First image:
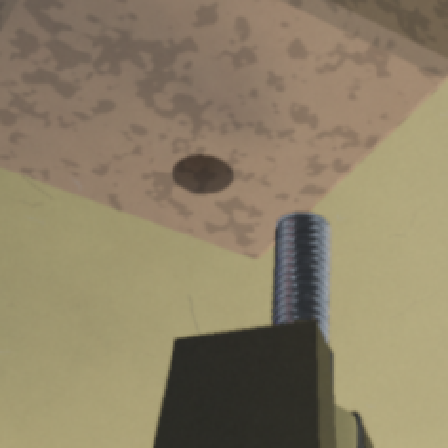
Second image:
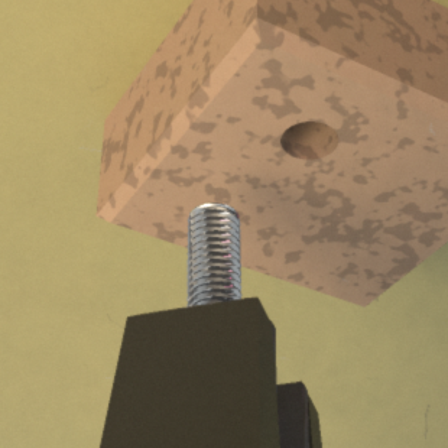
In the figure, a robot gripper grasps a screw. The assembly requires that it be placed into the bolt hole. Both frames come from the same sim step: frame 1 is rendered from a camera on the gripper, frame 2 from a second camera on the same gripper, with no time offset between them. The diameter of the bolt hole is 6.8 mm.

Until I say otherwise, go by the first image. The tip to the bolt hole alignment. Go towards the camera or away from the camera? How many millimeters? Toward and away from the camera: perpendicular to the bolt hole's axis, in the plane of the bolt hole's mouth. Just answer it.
Away, 3.1 mm
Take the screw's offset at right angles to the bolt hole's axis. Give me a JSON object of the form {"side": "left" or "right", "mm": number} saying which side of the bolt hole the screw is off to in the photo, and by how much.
{"side": "right", "mm": 10.9}
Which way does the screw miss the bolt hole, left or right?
right
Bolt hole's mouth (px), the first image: [202, 174]
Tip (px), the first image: [303, 226]
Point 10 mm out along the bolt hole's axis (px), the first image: [198, 248]
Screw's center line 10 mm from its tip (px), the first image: [300, 306]
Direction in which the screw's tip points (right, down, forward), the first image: [0.01, -0.85, 0.53]
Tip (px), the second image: [214, 216]
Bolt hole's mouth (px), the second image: [309, 140]
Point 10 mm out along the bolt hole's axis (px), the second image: [312, 210]
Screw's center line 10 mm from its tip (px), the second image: [214, 290]
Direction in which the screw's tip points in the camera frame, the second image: [-0.04, -0.84, 0.54]
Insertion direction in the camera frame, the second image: [-0.02, -0.85, 0.53]
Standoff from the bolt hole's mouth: 8.8 mm
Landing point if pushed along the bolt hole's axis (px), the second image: [215, 156]
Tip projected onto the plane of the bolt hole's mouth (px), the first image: [303, 160]
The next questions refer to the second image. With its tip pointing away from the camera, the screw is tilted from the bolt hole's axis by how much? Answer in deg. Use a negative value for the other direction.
1
